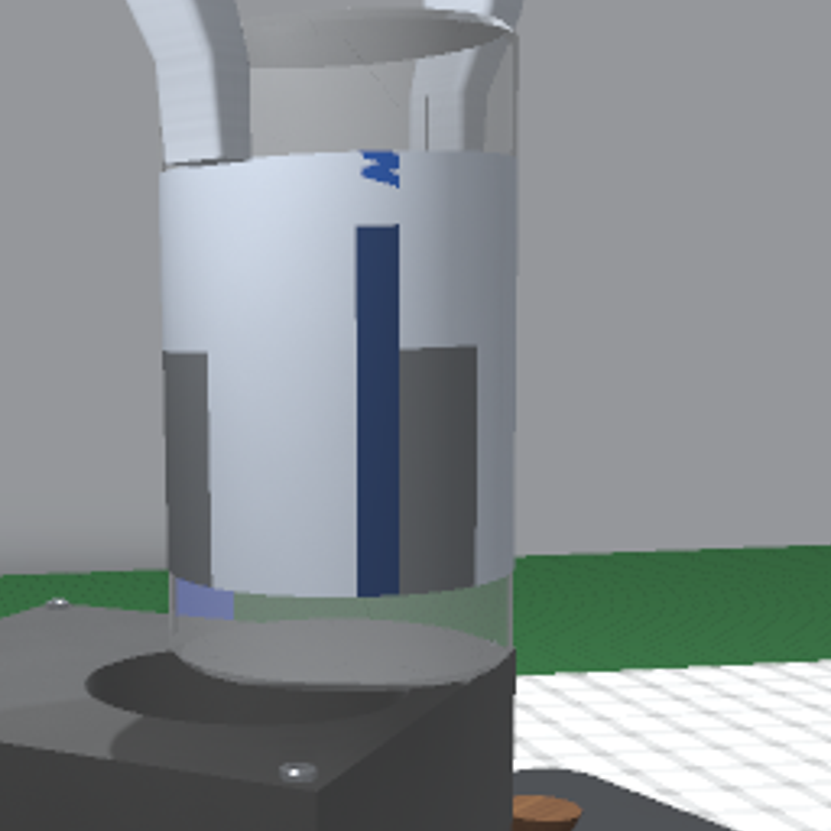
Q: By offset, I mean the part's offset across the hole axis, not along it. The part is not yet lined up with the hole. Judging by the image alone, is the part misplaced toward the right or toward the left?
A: Toward the right
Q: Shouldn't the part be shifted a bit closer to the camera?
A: No
